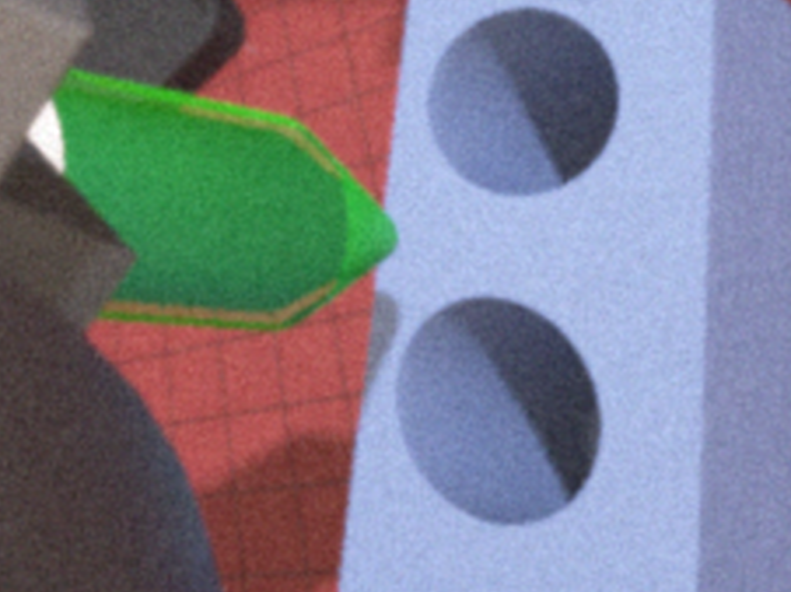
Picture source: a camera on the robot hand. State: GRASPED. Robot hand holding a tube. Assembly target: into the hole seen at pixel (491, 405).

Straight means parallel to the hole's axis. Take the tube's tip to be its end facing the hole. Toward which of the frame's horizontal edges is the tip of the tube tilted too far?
Toward the top edge

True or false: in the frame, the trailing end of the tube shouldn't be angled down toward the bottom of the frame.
True

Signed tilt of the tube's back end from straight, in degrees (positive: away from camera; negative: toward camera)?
+2°

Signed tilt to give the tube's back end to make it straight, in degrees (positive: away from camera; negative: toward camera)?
-2°

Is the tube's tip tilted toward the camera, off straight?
Yes.

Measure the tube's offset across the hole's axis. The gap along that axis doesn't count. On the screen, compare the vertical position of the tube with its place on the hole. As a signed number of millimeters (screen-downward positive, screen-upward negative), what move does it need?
+16.1 mm

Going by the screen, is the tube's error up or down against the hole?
The error is up on the screen.

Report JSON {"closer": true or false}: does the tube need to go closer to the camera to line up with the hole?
{"closer": true}
